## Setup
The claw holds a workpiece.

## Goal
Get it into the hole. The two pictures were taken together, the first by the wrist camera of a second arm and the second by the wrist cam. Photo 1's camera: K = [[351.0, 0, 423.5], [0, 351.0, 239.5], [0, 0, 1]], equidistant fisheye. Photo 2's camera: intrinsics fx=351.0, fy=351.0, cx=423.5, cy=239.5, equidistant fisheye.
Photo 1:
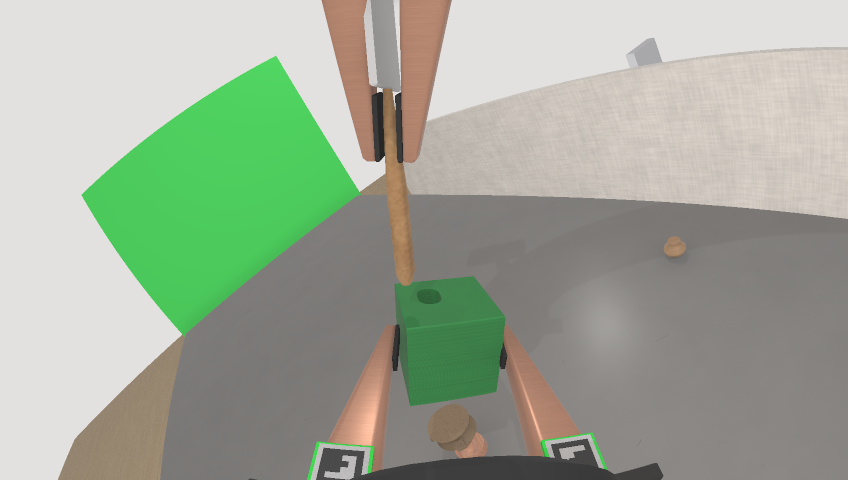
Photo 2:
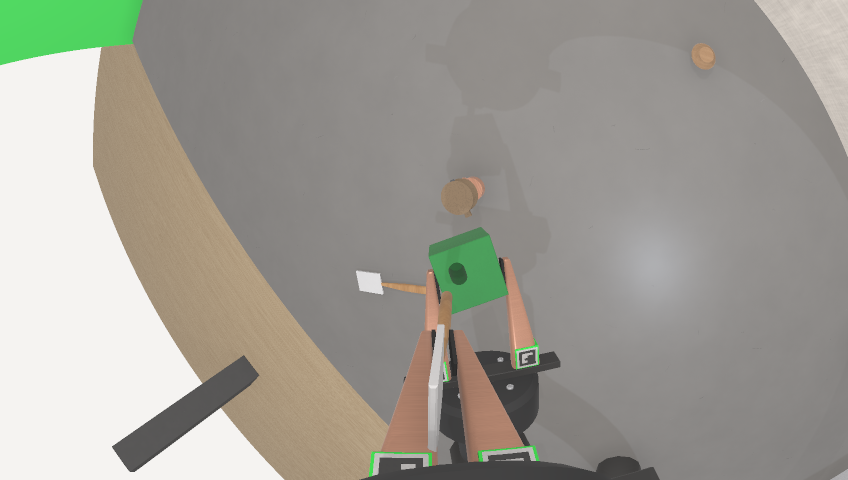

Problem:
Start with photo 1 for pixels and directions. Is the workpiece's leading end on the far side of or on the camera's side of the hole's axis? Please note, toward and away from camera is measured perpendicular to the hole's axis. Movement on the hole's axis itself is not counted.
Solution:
camera's side
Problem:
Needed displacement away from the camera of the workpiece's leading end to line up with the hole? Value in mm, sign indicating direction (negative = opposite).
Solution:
9
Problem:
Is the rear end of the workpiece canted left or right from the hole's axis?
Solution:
left
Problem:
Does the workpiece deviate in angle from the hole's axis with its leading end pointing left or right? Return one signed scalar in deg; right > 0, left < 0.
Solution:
4
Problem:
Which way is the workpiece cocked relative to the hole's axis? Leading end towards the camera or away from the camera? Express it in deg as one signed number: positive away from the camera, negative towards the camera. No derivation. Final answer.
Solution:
1
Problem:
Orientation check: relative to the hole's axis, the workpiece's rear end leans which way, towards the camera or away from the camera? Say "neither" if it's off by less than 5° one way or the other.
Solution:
neither
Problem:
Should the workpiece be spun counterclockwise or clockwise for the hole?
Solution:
Counterclockwise
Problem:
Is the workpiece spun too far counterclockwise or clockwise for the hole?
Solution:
Clockwise
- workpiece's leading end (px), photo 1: (407, 282)
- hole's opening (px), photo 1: (428, 296)
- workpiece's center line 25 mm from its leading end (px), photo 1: (400, 218)
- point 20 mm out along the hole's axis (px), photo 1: (428, 250)
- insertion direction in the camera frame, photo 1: [0.01, 0.95, 0.32]
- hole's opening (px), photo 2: (457, 273)
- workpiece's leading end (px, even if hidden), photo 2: (446, 297)
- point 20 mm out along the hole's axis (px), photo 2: (460, 283)
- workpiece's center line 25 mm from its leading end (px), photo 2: (445, 314)
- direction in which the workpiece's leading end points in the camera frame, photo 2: [0.10, -0.18, 0.98]
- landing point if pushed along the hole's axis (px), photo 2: (446, 291)
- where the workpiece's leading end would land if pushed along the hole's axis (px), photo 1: (408, 307)
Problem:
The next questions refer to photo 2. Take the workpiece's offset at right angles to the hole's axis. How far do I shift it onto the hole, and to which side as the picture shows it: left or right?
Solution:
8 mm to the right
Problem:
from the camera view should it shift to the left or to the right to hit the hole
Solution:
to the right
